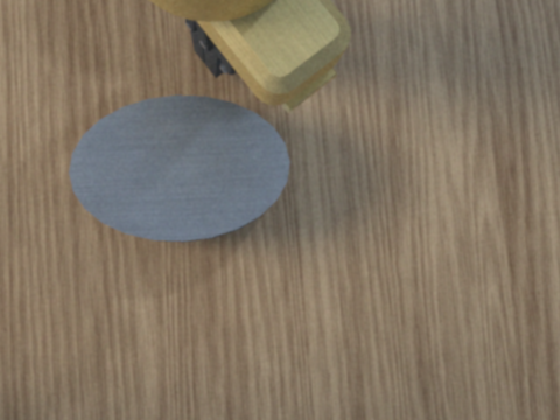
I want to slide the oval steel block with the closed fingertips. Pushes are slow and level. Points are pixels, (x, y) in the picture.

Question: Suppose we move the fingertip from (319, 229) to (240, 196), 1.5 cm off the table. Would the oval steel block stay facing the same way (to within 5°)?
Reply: Yes.
